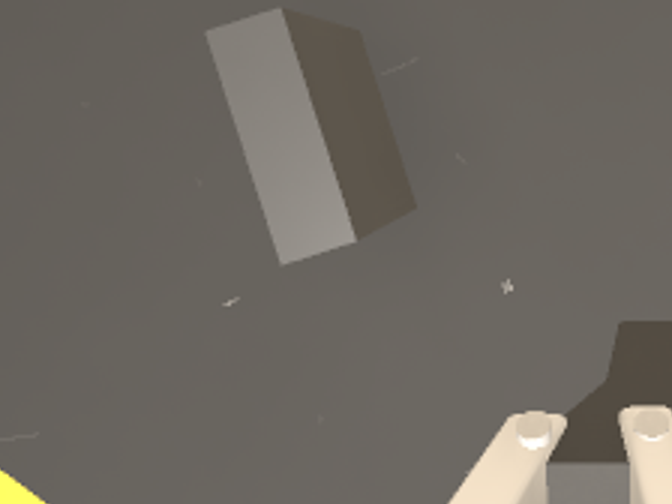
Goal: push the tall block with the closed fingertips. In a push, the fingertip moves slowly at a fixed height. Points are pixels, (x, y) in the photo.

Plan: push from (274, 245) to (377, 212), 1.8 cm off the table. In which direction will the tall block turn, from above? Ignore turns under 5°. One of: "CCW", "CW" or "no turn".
CCW
